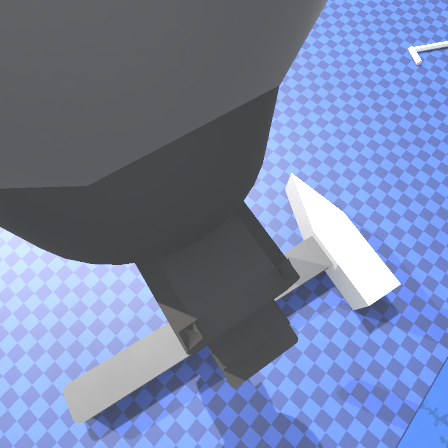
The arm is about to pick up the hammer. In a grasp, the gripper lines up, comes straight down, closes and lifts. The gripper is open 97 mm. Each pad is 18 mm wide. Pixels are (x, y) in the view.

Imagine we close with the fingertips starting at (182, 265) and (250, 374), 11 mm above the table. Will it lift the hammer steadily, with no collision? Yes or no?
No
